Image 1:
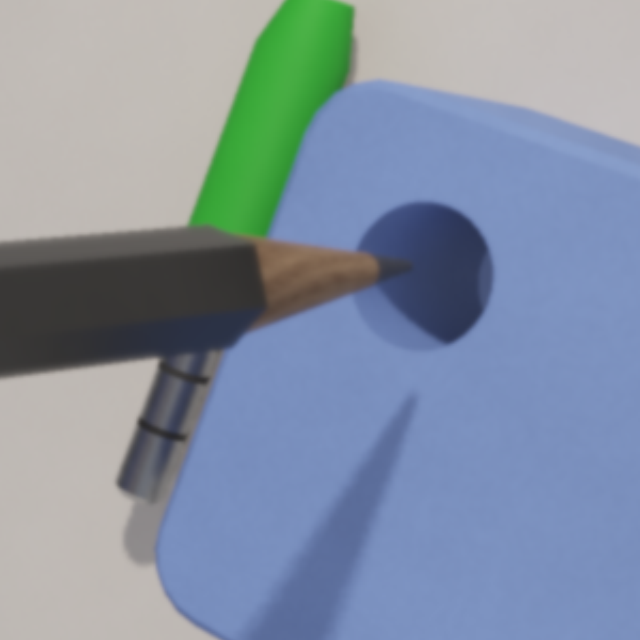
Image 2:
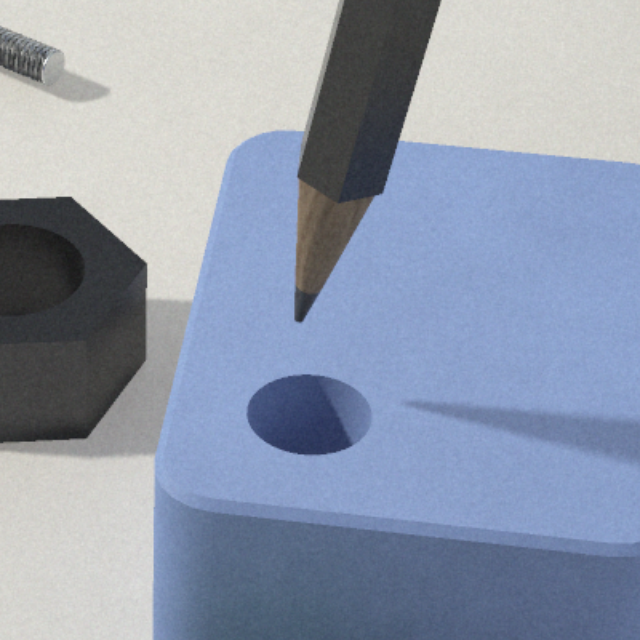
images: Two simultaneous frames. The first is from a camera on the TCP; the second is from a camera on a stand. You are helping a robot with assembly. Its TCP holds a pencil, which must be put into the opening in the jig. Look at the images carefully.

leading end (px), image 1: [408, 265]
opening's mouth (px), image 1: [420, 276]
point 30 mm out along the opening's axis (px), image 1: [266, 267]
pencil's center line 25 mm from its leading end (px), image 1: [222, 285]
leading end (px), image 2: [298, 319]
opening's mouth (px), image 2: [309, 414]
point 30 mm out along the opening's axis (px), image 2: [321, 206]
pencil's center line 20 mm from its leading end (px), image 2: [332, 201]
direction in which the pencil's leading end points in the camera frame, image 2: [-0.14, 0.63, 0.77]
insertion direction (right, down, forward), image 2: [-0.01, 0.76, 0.64]
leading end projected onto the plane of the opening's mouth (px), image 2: [294, 393]
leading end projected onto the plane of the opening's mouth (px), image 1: [460, 269]
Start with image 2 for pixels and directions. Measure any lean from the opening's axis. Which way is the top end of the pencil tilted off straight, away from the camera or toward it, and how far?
Toward the camera, 10.0 degrees
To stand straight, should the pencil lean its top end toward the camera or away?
away
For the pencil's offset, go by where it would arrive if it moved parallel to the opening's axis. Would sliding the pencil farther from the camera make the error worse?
Yes
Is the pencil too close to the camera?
No.
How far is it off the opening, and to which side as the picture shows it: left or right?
1.8 mm to the left
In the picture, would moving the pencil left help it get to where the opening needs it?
No
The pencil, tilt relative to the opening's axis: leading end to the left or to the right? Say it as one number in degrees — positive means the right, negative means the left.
-8.7
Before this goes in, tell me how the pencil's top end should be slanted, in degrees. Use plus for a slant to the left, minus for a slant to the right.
+8.7°
